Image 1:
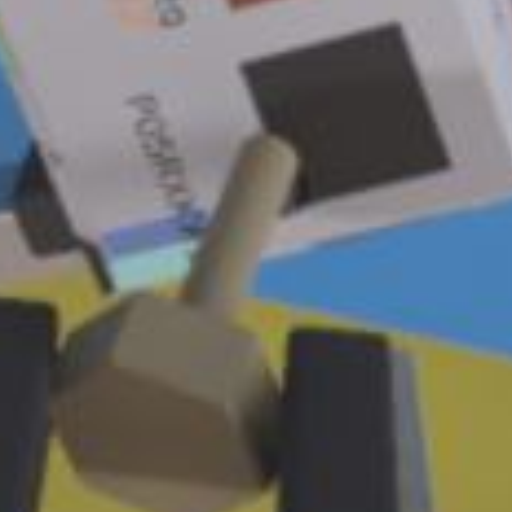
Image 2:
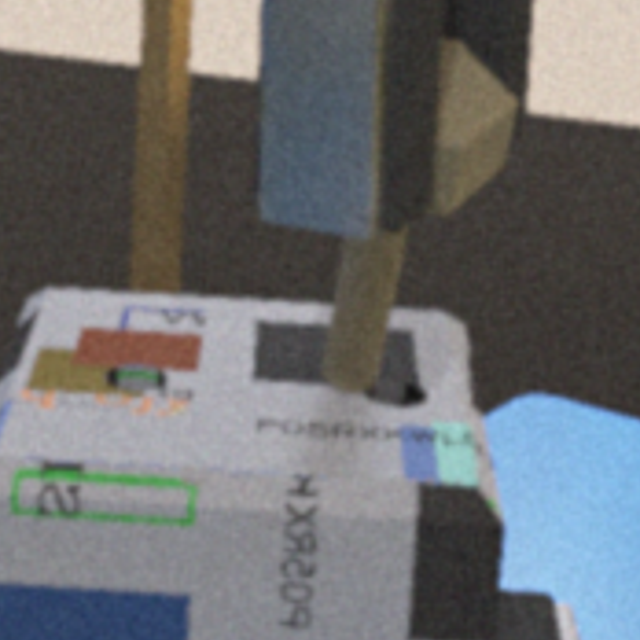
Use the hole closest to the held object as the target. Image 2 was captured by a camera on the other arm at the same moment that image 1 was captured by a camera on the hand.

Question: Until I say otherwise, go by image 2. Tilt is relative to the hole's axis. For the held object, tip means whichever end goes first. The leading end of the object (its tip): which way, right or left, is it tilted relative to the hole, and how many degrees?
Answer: Left, 6°
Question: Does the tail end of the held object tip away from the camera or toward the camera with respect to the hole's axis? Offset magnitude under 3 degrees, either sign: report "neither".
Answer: toward
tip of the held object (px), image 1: [270, 151]
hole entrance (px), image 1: [276, 190]
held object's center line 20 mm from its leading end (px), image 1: [200, 325]
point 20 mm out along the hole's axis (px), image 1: [271, 340]
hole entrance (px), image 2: [396, 393]
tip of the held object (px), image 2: [348, 378]
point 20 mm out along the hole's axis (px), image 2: [412, 180]
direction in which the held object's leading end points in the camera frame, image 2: [-0.12, 0.85, 0.51]
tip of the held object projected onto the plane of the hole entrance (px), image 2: [347, 386]
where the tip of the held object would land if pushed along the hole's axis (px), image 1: [271, 146]
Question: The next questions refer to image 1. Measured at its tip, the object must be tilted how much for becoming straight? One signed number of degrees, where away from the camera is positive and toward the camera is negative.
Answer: +11°
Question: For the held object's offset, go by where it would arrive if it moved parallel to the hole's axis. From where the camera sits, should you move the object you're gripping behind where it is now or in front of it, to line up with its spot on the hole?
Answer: Behind
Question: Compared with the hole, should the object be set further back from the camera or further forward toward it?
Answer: Further back
